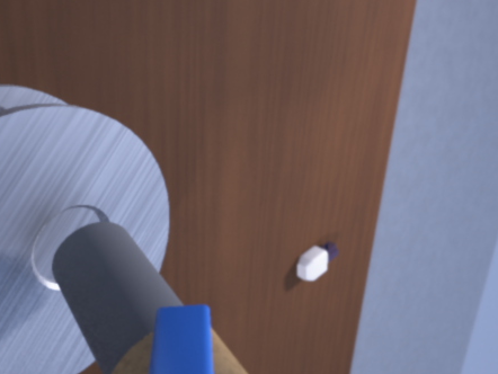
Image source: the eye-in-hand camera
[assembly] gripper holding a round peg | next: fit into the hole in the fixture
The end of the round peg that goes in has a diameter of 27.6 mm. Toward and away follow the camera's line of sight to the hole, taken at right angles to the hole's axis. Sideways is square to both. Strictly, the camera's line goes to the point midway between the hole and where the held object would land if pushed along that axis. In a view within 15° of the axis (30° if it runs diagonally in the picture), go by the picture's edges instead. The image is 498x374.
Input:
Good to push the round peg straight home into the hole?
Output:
Not yet. Swing the round peg's back end 14° toward the top of the picture, pivoting on its tip. Shift the round peg 1 mm toward the bottom of the picture and 1 mm further from the camera. Then slide it straight in.
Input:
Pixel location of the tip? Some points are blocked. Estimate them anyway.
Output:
(93, 257)
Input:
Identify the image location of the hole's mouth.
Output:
(74, 247)
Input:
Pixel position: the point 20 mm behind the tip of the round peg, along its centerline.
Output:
(117, 296)
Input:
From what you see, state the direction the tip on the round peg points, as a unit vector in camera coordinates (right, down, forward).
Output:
[-0.51, -0.46, 0.73]
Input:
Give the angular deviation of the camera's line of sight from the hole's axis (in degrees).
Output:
39
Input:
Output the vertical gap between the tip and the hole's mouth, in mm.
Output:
12
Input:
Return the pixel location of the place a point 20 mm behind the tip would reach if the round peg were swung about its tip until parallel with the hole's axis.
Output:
(129, 283)
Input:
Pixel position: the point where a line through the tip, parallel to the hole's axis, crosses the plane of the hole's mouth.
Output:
(74, 243)
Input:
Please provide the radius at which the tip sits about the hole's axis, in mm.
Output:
2
